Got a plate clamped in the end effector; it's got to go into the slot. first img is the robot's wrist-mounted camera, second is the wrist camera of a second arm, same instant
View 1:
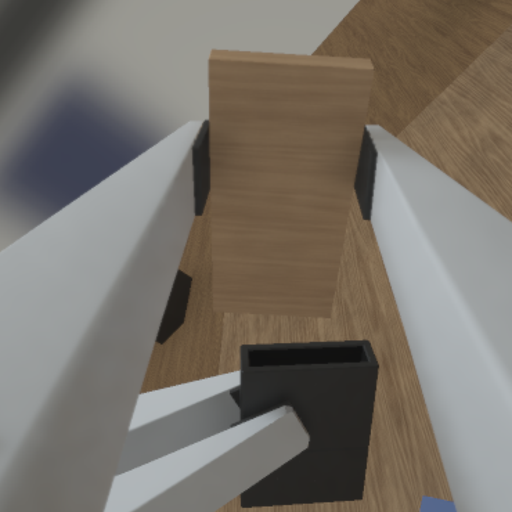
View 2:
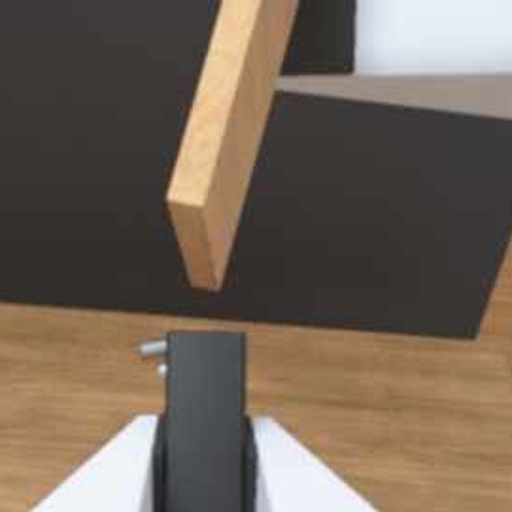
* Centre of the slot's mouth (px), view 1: [308, 355]
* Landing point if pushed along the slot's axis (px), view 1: [270, 352]
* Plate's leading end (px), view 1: [272, 307]
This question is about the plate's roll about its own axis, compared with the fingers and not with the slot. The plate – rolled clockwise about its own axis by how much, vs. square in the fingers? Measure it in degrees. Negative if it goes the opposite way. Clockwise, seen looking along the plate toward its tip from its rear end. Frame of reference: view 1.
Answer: 0
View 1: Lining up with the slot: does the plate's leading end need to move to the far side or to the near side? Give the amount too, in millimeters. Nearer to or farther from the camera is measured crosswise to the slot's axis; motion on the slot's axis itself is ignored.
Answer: 0.2 mm to the near side
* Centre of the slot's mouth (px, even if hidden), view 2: [204, 361]
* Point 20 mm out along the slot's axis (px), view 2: [205, 268]
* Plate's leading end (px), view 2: [196, 251]
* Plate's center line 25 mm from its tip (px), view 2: [229, 132]
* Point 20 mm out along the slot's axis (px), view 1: [311, 306]
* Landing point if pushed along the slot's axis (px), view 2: [194, 345]
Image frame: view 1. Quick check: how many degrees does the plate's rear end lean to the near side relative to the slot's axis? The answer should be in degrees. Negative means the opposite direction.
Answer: +14
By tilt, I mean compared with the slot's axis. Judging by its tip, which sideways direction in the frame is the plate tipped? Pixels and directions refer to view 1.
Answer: Left
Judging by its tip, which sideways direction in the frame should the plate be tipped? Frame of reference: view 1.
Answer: Right
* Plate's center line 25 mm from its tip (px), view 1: [276, 253]
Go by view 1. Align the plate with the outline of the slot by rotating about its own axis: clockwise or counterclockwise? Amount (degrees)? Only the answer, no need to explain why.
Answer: 6 degrees counterclockwise
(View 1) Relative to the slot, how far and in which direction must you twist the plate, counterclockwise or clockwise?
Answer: Twist it 6° counterclockwise.
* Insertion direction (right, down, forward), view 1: [-0.03, 0.93, 0.38]
